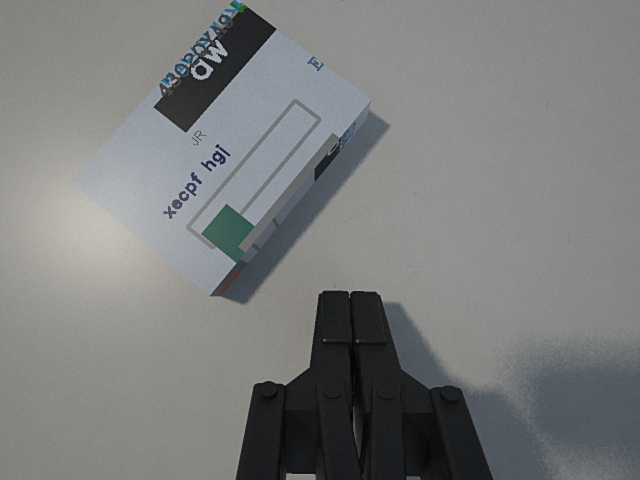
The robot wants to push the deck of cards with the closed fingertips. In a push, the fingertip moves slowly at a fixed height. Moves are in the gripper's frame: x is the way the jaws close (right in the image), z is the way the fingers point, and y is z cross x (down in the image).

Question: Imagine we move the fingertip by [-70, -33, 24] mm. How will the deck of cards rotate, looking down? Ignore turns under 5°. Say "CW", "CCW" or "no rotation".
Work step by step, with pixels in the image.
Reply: The push goes from [347, 322] to [146, 197].
In the image, it goes mostly left.
The center of mass is at [228, 148].
The push's line passes below the center of mass.
Pushing left, below the center of mass, turns it clockwise.
Answer: CW

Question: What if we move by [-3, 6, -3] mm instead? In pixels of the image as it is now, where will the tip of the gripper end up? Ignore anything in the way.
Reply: [339, 344]

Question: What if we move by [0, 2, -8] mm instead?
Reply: [348, 343]

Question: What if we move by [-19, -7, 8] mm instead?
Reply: [293, 289]

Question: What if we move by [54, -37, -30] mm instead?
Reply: [591, 285]
